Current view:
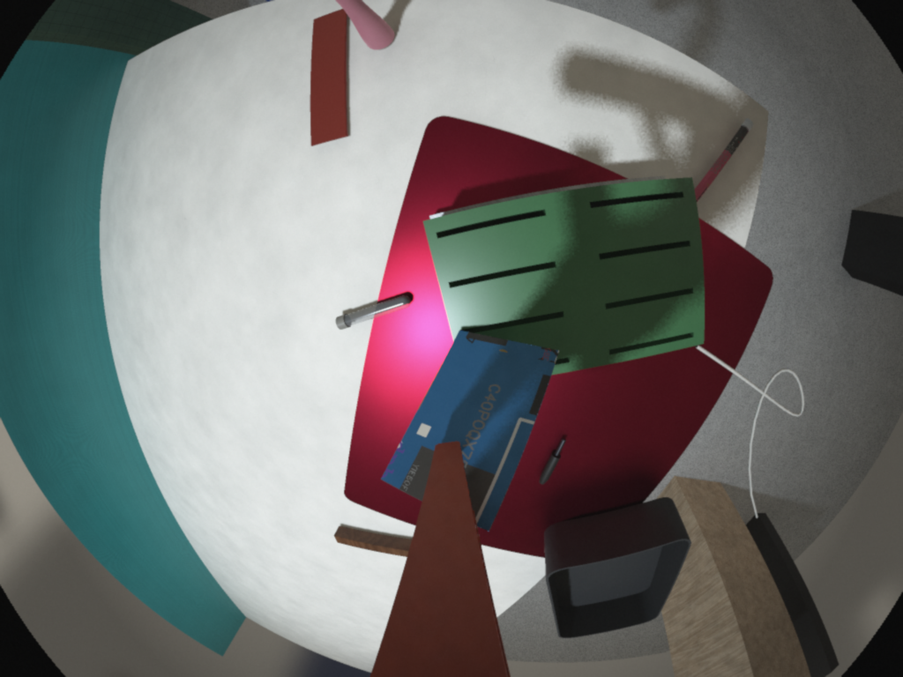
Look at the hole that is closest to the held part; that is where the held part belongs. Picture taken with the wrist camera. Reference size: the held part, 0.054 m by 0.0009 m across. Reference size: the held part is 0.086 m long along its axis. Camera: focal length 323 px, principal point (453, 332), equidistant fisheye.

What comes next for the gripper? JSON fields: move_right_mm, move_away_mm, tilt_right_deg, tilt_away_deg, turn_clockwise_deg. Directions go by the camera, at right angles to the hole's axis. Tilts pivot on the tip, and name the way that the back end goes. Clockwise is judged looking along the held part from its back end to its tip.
{"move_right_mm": 2.9, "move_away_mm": -4.5, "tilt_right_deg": 21, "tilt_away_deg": -37, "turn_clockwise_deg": -7}
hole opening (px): (511, 323)
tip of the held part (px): (506, 340)
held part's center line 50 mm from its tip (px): (466, 431)
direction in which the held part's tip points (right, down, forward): [0.42, -0.79, 0.45]
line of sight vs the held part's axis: 60.1°
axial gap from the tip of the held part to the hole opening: 13.0 mm
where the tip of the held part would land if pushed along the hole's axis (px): (506, 331)
